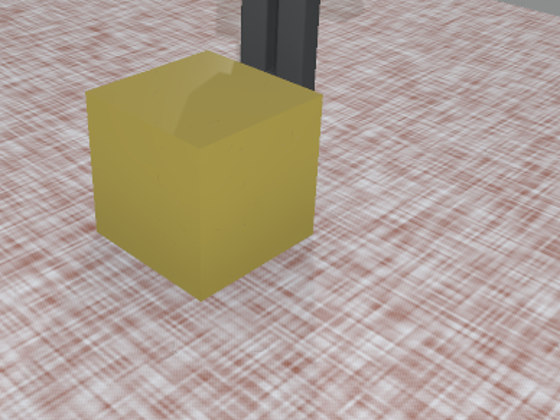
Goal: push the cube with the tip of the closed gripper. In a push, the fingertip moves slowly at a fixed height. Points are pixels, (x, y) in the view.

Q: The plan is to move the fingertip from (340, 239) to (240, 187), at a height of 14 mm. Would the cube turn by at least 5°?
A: Yes
